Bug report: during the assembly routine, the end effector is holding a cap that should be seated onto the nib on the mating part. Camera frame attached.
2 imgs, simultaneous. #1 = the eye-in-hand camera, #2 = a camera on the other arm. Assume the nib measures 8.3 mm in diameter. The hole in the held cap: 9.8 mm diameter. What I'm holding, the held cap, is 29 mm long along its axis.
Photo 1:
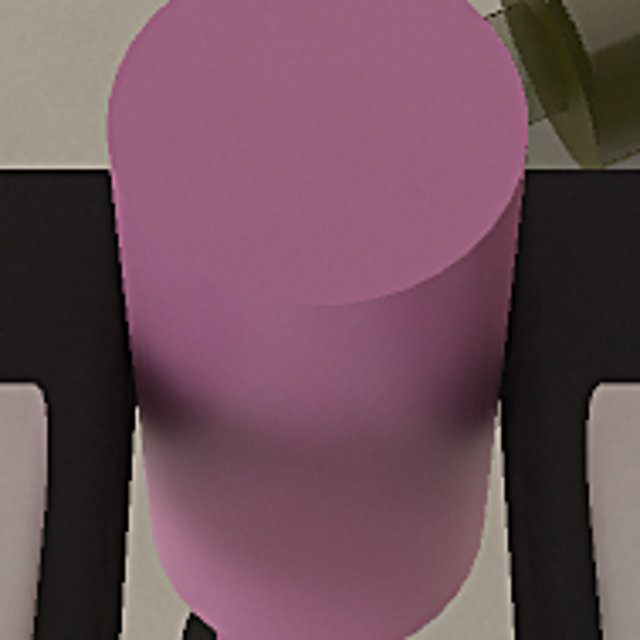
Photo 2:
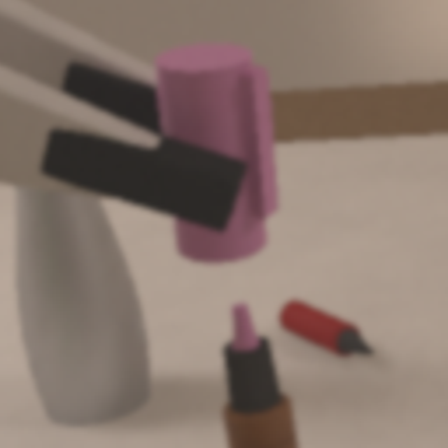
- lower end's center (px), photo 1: x=317, y=509
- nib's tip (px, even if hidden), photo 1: x=245, y=599
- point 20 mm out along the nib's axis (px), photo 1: x=184, y=431
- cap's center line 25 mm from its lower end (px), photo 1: x=317, y=185
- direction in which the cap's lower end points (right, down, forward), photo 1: [0.00, 0.48, 0.88]
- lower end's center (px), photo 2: x=222, y=245
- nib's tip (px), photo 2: x=239, y=305
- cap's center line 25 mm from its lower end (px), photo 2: x=206, y=83
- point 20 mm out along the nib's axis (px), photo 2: x=218, y=180
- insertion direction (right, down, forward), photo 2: [0.11, 0.95, 0.31]
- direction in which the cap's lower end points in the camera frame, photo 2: [0.02, 0.92, 0.40]
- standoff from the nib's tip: 11.2 mm
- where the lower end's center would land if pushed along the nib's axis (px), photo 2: x=234, y=315
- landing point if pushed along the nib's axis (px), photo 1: x=341, y=598
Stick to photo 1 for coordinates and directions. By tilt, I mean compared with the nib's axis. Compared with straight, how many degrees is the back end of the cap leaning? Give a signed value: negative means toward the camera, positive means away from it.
+3°
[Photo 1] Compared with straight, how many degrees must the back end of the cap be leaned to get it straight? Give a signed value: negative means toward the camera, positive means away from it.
-3°
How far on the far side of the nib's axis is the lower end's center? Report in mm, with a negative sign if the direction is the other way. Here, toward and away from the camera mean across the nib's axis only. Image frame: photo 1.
-1.3
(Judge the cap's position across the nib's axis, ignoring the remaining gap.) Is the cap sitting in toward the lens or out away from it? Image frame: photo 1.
in
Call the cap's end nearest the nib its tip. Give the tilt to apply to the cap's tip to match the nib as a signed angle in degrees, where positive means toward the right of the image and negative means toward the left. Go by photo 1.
+7°
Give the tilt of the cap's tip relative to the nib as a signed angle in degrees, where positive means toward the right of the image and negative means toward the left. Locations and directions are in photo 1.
-7°
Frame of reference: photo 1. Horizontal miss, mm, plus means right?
4.0 mm
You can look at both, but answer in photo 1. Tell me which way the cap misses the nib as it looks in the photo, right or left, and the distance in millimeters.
Right, 4.0 millimeters
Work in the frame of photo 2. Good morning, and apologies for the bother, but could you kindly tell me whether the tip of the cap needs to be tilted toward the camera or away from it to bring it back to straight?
Toward
